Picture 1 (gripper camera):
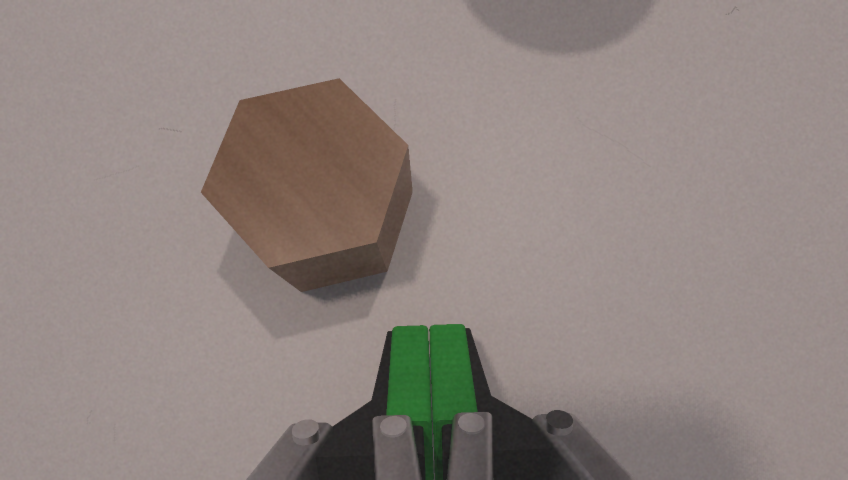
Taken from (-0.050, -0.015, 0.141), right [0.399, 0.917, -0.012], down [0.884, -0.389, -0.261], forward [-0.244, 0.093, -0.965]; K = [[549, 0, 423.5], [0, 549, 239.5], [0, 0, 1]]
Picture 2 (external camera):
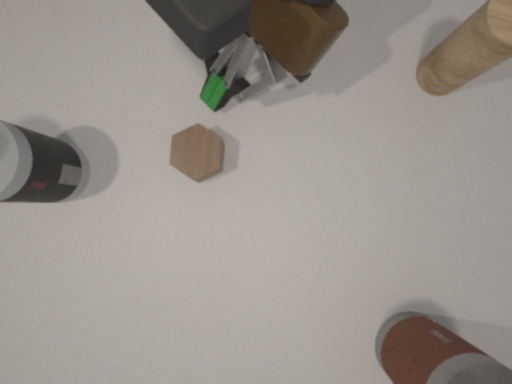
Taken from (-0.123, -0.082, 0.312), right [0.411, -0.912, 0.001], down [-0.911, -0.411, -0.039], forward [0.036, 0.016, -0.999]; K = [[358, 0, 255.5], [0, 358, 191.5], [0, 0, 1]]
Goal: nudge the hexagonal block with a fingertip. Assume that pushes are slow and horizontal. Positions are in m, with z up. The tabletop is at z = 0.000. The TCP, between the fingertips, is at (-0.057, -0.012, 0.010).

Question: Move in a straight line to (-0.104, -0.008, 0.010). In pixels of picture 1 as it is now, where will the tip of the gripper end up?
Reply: (369, 175)

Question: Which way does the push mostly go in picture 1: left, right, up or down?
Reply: up

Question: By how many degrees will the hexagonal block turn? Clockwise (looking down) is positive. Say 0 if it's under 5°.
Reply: -35
